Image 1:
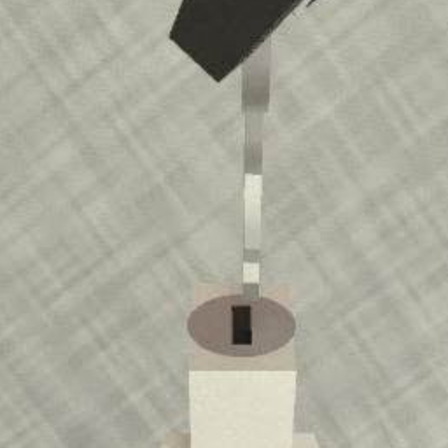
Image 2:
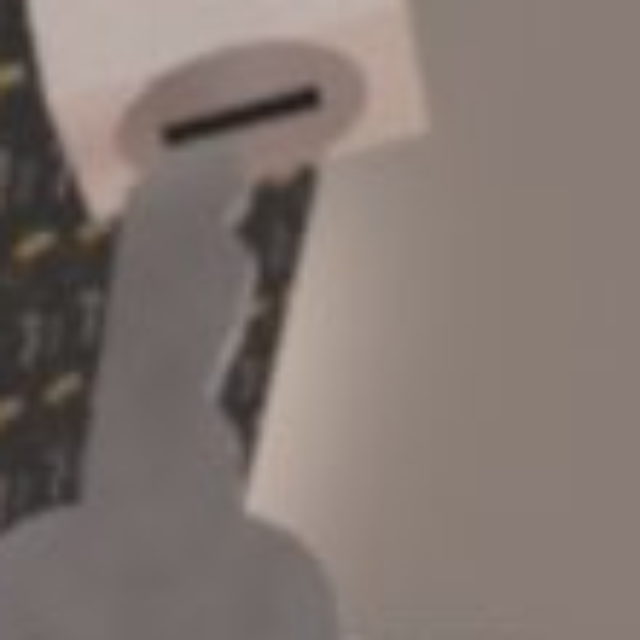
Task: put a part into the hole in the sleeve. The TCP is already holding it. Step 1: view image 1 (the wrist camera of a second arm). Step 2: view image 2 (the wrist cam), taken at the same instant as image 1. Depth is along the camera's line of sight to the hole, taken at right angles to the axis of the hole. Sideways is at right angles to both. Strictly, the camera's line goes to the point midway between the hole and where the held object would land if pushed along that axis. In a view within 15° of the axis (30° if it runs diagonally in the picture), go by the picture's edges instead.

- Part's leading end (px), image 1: [250, 298]
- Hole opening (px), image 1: [241, 324]
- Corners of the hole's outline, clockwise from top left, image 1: [231, 305], [250, 305], [252, 345], [231, 345]
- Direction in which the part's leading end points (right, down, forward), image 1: [-0.01, 0.89, 0.45]
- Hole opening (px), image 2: [240, 116]
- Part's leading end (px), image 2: [209, 153]
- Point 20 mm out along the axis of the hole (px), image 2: [307, 397]
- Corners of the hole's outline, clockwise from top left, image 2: [158, 126], [317, 82], [323, 107], [166, 149]
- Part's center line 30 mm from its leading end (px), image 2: [149, 608]
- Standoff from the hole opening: 2.8 mm
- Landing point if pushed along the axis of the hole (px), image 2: [200, 116]
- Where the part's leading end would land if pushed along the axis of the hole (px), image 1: [250, 315]
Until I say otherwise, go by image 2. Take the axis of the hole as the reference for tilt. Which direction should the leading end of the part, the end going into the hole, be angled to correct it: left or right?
left
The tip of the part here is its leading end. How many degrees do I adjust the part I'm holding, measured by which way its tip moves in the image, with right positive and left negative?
-16°
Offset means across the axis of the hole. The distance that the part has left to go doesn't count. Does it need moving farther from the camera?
Yes.
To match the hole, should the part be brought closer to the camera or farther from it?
Farther
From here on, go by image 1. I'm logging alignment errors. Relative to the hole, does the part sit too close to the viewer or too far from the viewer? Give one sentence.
It sits too far from the viewer.
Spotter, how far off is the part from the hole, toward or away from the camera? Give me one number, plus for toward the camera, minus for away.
-2.2 mm
